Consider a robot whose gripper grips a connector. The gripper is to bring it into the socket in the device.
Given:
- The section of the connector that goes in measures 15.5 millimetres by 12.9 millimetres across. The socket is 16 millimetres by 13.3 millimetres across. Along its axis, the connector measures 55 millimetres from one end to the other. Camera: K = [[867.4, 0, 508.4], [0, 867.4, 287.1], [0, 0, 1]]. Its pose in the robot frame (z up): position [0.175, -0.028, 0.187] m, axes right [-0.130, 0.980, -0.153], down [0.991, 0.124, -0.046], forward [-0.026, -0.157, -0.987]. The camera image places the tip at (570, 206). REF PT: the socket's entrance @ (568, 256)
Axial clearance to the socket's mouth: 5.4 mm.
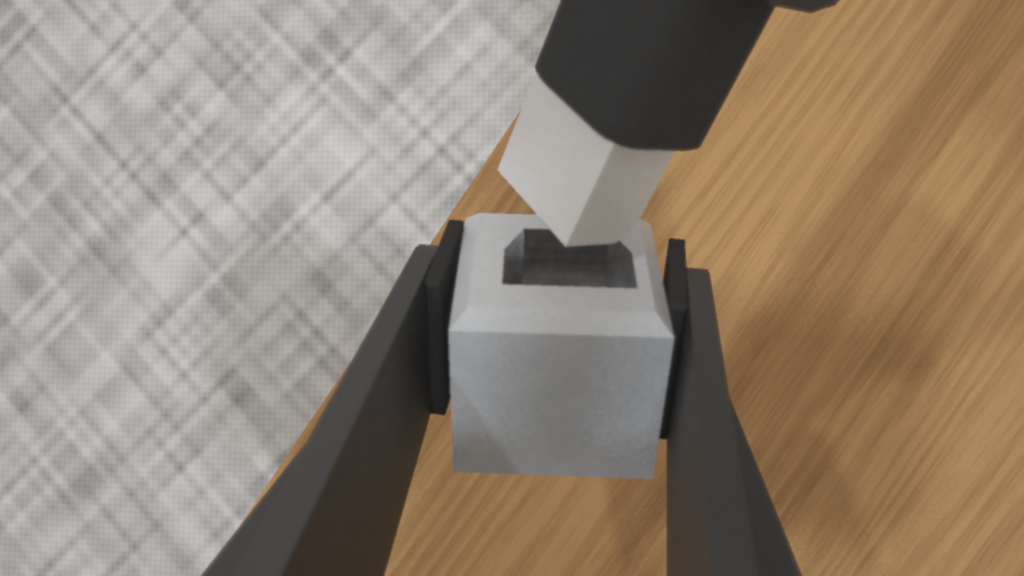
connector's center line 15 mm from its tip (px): (620, 98)
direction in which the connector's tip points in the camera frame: [-0.34, 0.77, 0.54]
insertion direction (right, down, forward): [-0.02, 0.83, 0.56]
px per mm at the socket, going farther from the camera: 4.3
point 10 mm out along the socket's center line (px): (572, 184)
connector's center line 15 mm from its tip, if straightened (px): (577, 90)
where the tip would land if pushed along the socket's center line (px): (567, 244)
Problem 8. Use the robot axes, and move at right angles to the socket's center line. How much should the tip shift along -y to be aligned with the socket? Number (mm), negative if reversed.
0
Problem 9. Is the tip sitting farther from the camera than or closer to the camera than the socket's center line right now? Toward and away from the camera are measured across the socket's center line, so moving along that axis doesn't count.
farther
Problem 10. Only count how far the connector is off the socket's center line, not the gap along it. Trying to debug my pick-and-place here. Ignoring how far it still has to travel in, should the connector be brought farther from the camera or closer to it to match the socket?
Closer
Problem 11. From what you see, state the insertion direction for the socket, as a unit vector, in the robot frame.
[0.81, 0.00, -0.59]
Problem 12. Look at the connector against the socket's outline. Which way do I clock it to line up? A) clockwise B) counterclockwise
B
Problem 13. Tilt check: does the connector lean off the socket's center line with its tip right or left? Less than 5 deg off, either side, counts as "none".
left
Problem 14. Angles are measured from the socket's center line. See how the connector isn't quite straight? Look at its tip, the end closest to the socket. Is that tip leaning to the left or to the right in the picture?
Left
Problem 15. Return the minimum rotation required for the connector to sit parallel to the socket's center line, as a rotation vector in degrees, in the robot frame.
[11, 3, 15]
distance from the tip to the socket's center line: 3 mm
